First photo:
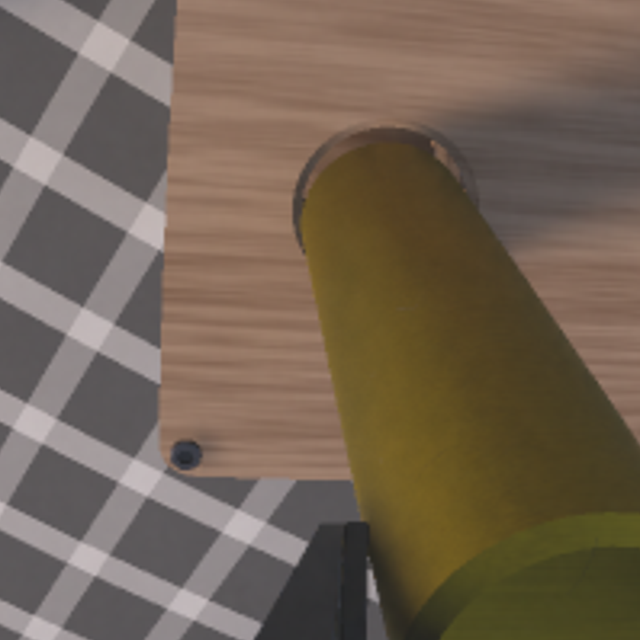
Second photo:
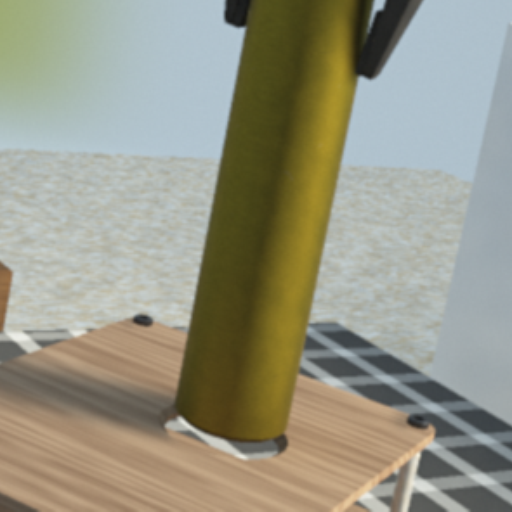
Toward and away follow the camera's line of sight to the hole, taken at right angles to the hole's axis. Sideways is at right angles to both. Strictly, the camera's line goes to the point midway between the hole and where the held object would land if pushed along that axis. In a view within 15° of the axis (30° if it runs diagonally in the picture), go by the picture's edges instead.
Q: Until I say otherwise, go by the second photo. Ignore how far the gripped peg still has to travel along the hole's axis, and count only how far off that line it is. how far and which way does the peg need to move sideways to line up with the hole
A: 1 mm left
